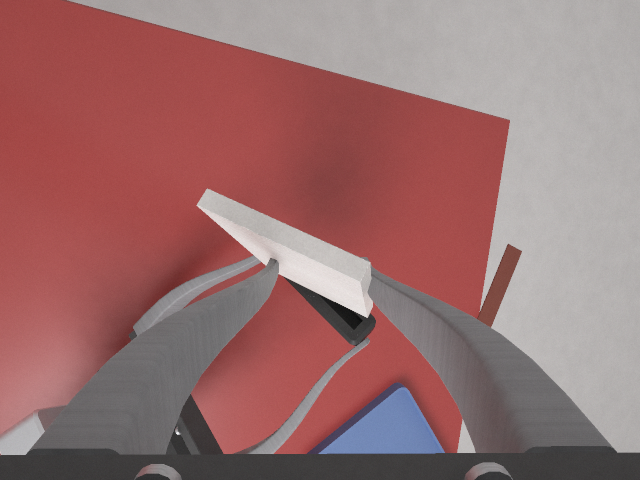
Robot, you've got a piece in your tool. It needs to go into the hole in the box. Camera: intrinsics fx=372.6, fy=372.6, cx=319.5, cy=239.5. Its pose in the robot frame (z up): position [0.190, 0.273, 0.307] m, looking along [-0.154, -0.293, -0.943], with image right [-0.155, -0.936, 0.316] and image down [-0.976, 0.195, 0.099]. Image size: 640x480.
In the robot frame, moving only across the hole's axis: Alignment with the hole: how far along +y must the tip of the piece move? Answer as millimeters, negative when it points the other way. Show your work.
Move right ≈ -1.5 mm, along [-0.10, -0.90, 0.42]
Move toward the bottom of the picture ≈ -2.2 mm, along [-0.89, 0.27, 0.36]
y: -1.5 × -0.9 + -2.2 × 0.27 = 0.8 mm
Answer: +0.8
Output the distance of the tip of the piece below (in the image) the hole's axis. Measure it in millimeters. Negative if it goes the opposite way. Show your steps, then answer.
Tip at x=320, y=287, hole at x=321, y=288
Gap along the axis ≈ 17.7 mm
Pushed straight in, it lands at x=323, y=292
Its miss has a component of 3.7 px toward the bottom of the picture
Scale that way ≈ 1.64 px/mm
Offset = 3.7 / 1.64 = 2.3 mm
Answer: +2.3
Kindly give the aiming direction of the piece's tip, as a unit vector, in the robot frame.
[-0.47, -0.35, -0.81]
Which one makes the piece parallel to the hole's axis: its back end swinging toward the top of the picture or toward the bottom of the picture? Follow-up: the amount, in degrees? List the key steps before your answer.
Tip at x=320, y=287
50 mm back along its center line: x=304, y=266
If it were straight, that would be at x=306, y=269
The difference has a component of 2.9 px toward the top of the picture
At about 2.25 px/mm, that's 2.9 / 2.25 = 1.3 mm
Its back end leans asin(1.3 / 50) = 1° that way, so its tip points toward the bottom of the picture
Answer: down, 1 degree
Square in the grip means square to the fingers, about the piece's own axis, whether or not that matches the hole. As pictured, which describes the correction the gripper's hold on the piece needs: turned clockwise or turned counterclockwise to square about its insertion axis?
It needs to be turned counterclockwise.
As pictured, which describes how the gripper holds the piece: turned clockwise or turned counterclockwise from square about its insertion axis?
It's held turned clockwise from square.
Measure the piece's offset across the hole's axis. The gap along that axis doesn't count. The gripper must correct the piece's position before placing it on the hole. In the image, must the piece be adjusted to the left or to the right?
To the left
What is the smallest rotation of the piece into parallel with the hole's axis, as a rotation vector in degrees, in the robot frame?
[1, -2, 0]
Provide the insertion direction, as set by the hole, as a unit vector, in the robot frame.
[-0.44, -0.33, -0.83]
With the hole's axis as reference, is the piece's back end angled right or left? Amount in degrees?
left, 1 degree
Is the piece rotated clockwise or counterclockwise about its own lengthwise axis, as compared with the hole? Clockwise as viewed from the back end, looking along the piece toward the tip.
counterclockwise
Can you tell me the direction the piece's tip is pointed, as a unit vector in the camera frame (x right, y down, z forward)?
[0.14, 0.31, 0.94]
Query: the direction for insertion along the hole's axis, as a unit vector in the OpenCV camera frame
[0.12, 0.28, 0.95]
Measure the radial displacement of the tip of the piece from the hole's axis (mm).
2.7 mm
